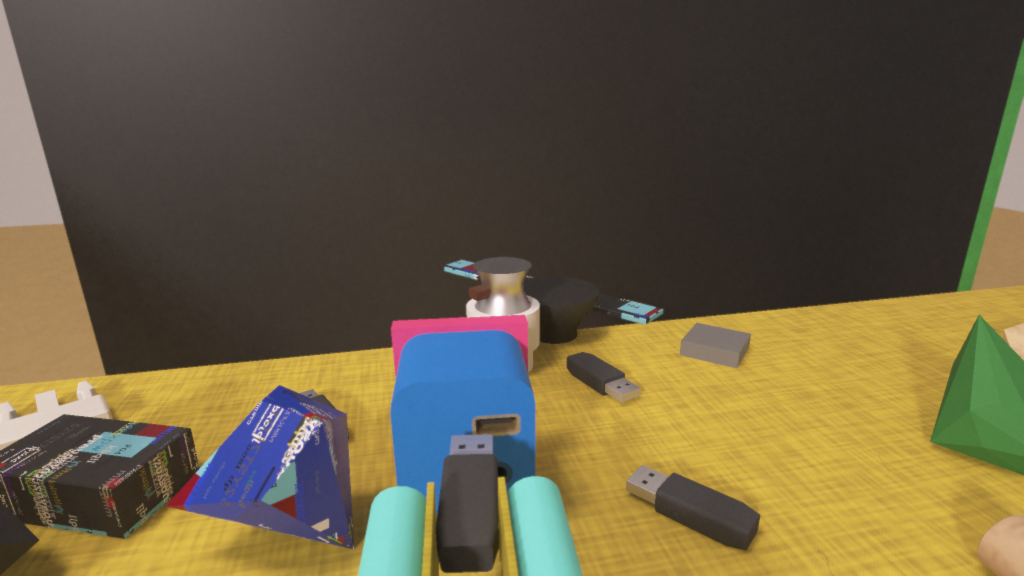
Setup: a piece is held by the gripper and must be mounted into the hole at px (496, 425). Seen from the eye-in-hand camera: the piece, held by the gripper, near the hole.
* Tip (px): (472, 440)
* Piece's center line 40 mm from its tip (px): (467, 548)
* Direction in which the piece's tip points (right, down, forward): [-0.04, -0.35, 0.93]
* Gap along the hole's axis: 7.6 mm
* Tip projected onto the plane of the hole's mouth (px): (471, 426)

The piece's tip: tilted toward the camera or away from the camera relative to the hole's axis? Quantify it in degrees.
Toward, 1°

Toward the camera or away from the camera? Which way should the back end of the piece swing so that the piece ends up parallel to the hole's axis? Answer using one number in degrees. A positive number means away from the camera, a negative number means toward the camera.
-1

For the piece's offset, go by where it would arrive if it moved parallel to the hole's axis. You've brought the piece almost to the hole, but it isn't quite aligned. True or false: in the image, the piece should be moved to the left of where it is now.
False

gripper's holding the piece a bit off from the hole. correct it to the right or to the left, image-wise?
to the right

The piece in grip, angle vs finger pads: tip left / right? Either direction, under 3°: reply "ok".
Right

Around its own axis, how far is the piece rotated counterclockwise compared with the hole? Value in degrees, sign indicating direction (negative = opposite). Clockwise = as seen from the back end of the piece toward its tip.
0
